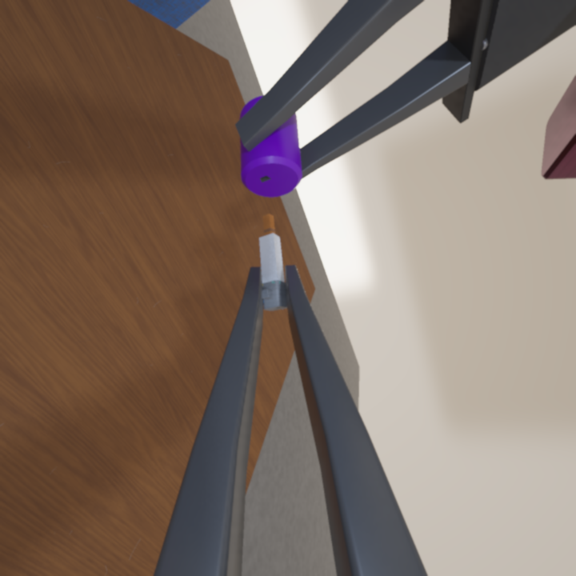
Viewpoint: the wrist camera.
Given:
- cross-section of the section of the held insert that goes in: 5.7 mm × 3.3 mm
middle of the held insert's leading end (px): (267, 216)
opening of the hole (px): (264, 178)
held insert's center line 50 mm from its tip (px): (275, 305)
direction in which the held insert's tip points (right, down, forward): [-0.10, -0.97, 0.23]
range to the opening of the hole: 16.3 cm
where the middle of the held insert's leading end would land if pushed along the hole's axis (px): (265, 176)

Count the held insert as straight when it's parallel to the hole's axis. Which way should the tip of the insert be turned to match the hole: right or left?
Right

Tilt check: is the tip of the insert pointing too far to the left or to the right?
left

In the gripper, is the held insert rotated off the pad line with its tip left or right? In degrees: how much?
left, 2.1°

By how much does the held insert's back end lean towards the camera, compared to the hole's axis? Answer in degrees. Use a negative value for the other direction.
0.3

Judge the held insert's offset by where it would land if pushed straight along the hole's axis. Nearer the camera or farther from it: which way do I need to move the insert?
Farther from it.

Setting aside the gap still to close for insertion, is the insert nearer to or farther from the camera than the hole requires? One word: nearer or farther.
nearer

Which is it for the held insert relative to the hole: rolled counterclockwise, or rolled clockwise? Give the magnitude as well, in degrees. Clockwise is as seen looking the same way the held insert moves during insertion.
Hard to tell from this view: somewhere between 25.0° clockwise and 13.0° counterclockwise. I'd look again from closer, or from another side.
